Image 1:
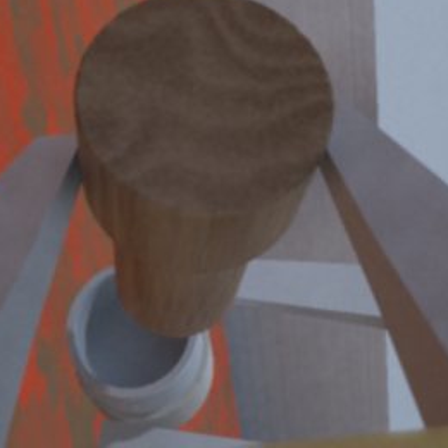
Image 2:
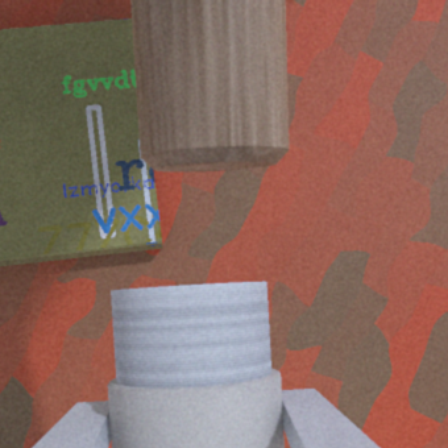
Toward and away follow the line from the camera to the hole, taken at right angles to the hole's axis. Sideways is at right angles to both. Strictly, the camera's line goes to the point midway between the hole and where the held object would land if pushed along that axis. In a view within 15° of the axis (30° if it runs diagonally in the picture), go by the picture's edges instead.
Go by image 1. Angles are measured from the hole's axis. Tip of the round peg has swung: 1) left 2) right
1
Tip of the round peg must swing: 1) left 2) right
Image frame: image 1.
2
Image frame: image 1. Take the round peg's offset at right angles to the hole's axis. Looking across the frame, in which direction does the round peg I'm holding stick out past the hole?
To the right.
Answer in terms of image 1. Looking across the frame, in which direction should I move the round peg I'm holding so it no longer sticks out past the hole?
To the left.
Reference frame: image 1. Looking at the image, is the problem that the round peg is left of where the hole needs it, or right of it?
It's right of it.
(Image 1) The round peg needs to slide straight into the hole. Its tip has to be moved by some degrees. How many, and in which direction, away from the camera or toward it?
3 degrees, toward the camera.
